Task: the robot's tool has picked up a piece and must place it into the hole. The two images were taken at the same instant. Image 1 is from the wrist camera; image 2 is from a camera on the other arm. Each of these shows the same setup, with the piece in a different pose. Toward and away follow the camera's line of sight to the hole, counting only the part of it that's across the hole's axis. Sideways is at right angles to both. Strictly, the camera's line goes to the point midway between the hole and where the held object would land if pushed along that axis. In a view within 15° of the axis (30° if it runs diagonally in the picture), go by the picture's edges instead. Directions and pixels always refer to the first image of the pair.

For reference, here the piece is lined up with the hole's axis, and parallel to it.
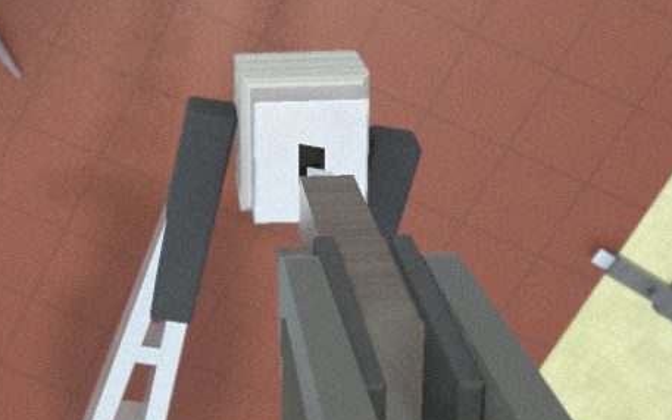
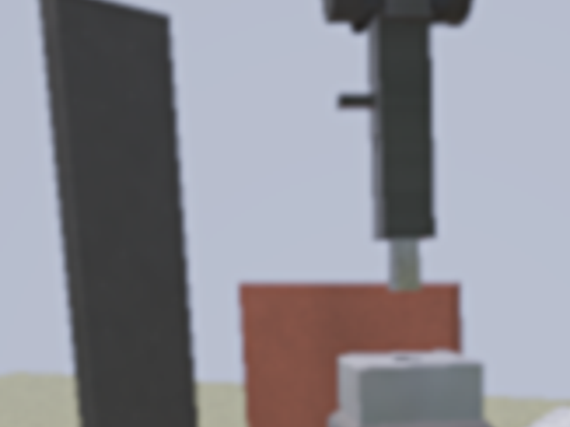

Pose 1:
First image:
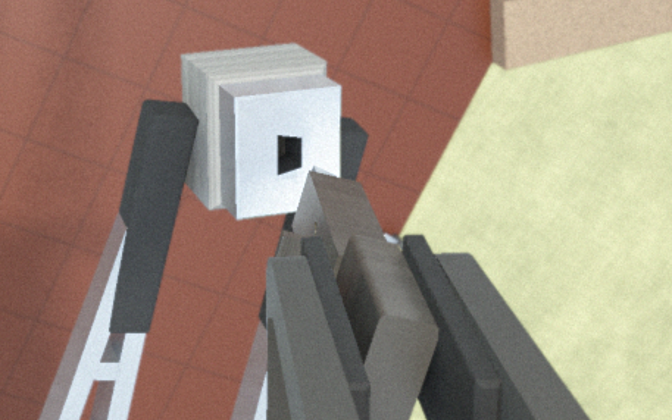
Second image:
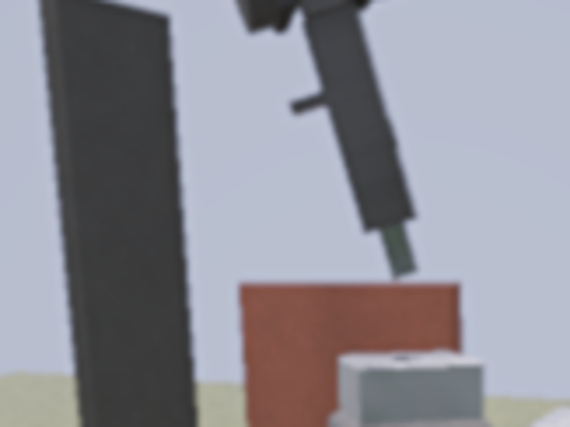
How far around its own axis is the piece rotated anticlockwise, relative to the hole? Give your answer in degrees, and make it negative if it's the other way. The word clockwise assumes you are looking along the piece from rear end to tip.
-15.7
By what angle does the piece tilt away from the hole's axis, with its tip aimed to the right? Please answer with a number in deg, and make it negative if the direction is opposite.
15.3
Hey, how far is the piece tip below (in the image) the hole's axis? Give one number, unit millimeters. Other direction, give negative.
1.2
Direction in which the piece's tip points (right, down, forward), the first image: [0.03, -0.28, 0.96]
